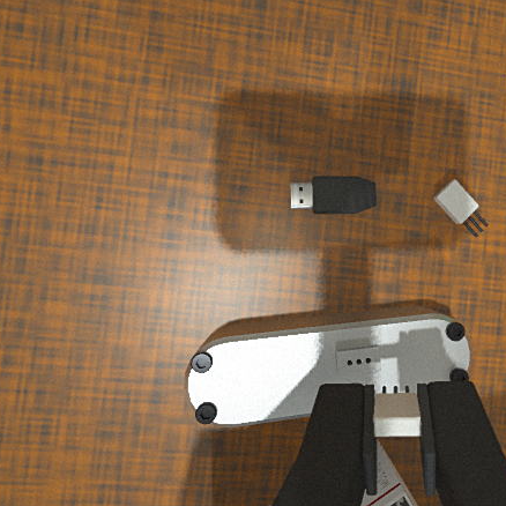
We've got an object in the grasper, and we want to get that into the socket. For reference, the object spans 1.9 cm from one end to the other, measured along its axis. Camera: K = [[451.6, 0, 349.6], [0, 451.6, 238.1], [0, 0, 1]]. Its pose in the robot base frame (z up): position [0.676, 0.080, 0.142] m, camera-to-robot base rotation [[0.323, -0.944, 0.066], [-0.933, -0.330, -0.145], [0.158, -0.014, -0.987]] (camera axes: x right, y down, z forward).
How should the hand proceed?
Tilt the object's back end 14° right and 4° up in the image, pivoting on its tip. Shift the object 4.6 mm left and 0.8 mm up in the image. Then guide it straight in.
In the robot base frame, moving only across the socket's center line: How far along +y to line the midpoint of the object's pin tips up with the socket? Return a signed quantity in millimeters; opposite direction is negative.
4.6
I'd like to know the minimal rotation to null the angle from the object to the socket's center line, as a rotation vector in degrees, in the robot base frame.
[12, 8, 0]
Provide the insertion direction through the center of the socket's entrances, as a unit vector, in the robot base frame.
[0.00, 0.00, -1.00]
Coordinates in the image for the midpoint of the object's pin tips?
(395, 387)
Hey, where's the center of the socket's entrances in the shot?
(359, 361)
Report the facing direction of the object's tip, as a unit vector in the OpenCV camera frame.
[0.08, -0.05, 1.00]
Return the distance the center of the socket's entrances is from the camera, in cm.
12.7 cm
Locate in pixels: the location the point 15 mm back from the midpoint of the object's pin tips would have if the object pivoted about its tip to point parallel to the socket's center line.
(415, 412)
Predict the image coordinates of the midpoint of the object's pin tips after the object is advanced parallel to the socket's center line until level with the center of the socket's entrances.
(375, 364)
